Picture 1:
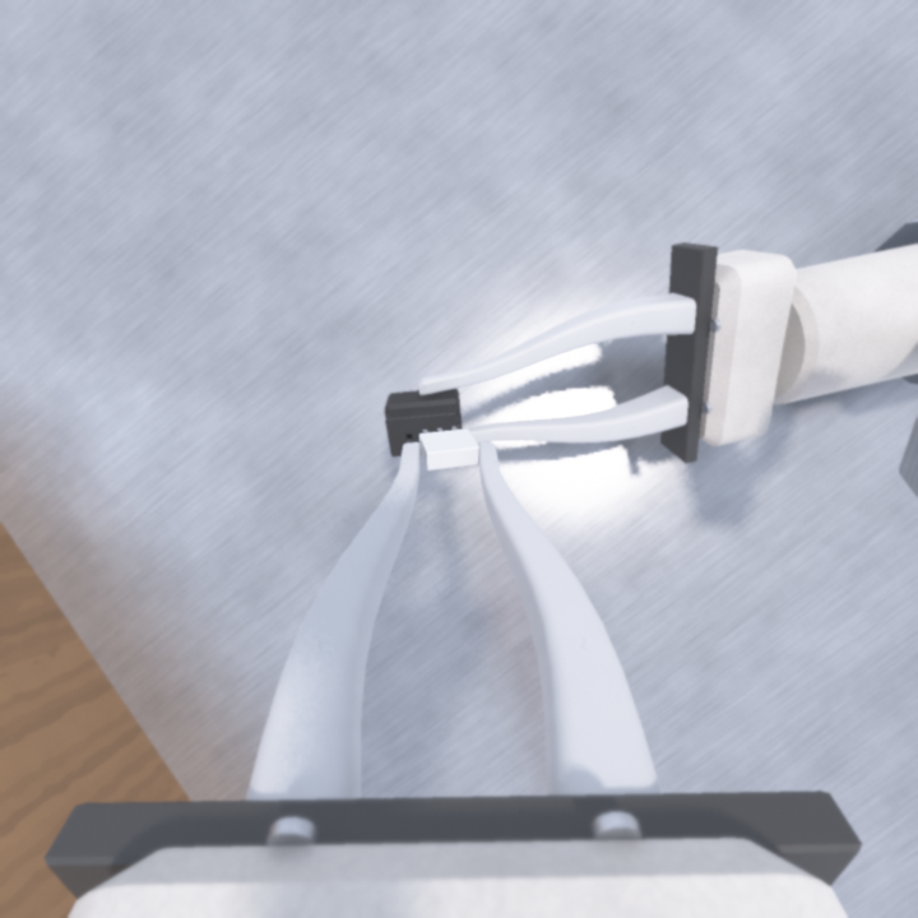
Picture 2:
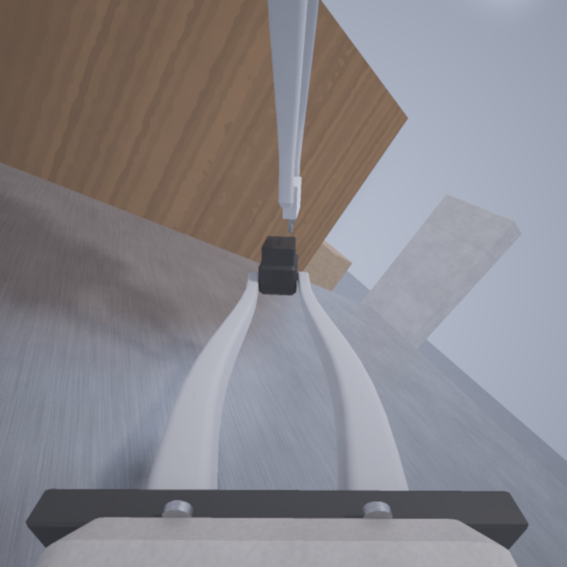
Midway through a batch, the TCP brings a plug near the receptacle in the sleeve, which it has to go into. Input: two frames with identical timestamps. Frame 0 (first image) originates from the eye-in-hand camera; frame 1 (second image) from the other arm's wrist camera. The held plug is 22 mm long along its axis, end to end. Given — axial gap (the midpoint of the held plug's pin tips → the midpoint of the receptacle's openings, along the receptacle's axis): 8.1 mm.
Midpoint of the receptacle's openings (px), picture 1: (423, 436)
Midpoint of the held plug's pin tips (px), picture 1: (439, 430)
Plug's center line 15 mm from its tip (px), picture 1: (448, 449)
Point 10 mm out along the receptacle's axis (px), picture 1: (421, 448)
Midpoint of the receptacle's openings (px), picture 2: (279, 241)
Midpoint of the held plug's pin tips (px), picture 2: (291, 228)
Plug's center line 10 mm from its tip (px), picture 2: (291, 207)
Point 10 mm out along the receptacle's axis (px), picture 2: (280, 221)
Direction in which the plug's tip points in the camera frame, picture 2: [-0.01, 0.84, 0.54]
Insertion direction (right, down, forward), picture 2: [-0.02, 0.94, 0.35]
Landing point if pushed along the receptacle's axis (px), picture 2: (290, 245)
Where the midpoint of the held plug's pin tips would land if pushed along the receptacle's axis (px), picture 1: (439, 420)

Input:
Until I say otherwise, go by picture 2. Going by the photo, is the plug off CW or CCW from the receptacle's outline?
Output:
It's off 5° CW.

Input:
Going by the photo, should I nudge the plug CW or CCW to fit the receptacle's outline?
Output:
Nudge it 5° CCW.

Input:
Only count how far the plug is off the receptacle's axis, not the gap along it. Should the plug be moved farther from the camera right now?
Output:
Yes

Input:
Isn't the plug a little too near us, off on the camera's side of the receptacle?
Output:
Yes

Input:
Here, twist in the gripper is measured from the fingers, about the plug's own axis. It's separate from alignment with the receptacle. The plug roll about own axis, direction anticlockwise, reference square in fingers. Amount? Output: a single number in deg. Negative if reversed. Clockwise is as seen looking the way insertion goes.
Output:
0

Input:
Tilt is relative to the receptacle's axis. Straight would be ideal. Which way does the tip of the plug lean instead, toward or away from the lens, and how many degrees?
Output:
Away from the lens, 12°

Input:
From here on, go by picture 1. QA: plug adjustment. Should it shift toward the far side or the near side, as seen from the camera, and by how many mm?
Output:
Far side, 6.7 mm

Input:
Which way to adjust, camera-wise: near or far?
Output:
Far.

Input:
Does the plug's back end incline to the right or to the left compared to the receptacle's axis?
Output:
Right
